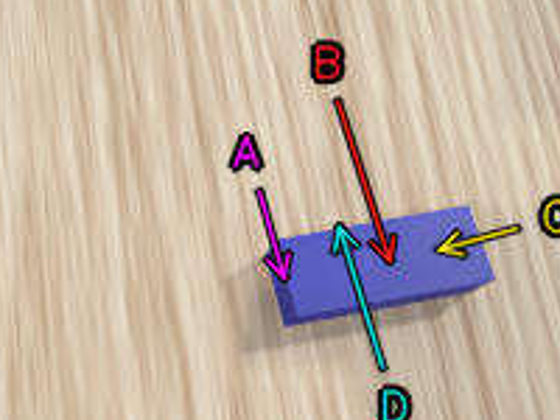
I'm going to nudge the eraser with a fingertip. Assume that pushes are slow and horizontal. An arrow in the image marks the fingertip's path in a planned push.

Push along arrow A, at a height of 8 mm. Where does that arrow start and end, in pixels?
From [259, 190] to [284, 277]

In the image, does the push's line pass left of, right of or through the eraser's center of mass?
Left of it

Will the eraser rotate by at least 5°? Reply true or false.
true
